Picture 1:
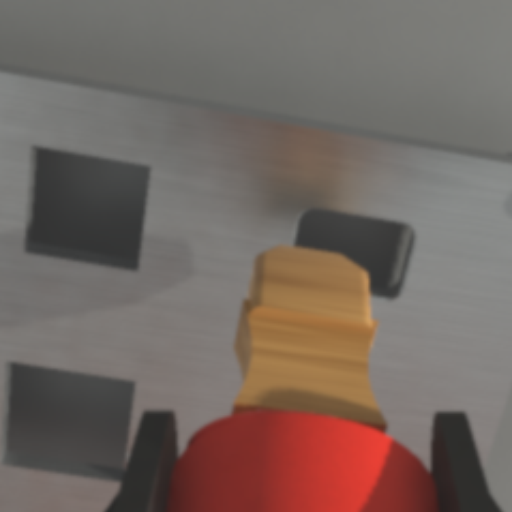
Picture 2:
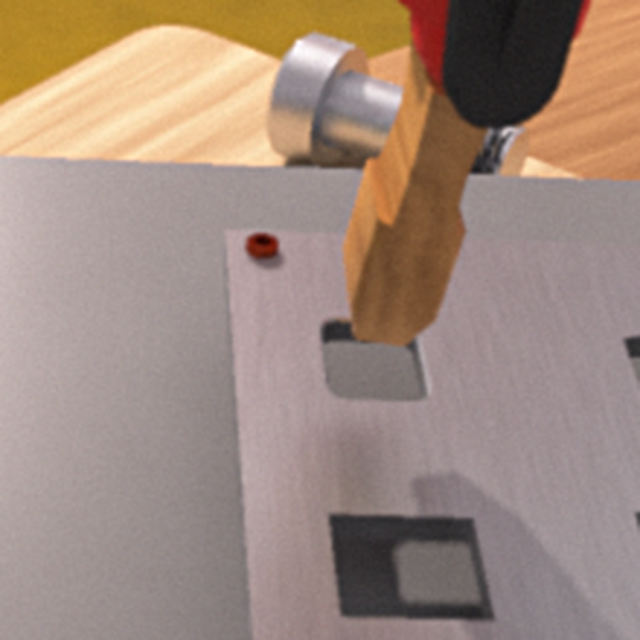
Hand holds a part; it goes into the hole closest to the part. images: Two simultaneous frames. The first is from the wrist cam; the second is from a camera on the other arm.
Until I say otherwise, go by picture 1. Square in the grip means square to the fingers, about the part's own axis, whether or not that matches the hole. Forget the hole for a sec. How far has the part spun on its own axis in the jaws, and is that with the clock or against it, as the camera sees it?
11 degrees with the clock

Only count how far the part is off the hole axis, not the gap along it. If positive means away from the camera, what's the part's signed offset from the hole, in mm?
-3.7 mm

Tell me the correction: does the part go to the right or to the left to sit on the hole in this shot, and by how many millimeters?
To the right, 7.2 millimeters

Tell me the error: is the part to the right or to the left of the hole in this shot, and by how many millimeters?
To the left, 7.2 millimeters

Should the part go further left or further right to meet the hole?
right

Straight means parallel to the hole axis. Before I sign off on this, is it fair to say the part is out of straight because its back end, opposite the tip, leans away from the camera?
Yes

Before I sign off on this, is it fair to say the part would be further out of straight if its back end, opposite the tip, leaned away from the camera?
Yes
